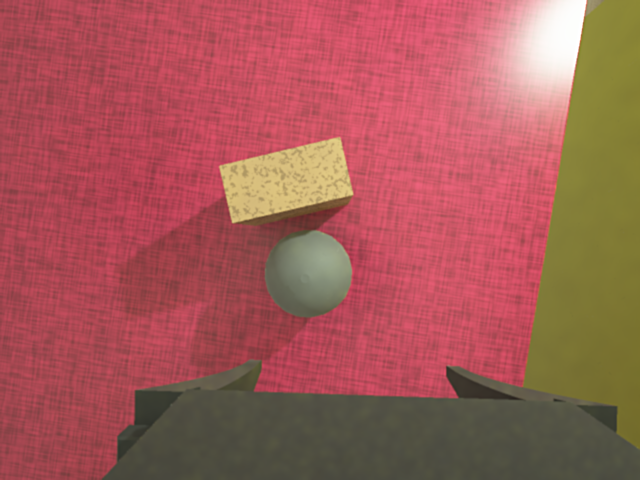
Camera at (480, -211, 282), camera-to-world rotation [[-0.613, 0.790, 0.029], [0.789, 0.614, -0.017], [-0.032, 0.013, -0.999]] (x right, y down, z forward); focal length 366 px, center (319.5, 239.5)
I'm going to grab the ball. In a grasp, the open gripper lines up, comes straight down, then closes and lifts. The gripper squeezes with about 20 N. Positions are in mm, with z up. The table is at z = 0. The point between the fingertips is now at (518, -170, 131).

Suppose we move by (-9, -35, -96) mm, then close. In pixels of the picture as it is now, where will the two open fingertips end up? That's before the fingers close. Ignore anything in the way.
(256, 273) and (368, 275)

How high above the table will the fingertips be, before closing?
36 mm

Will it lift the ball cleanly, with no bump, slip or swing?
Yes
